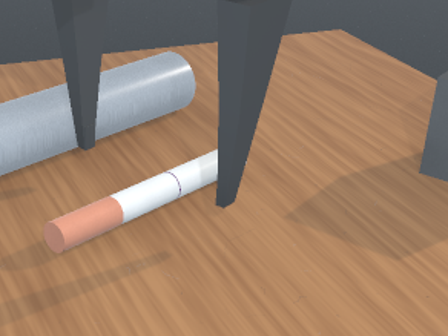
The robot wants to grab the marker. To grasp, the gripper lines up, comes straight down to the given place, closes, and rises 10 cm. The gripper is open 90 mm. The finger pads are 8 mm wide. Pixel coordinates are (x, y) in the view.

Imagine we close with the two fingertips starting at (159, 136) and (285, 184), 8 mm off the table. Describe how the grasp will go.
It's held firmly, and lifts cleanly.
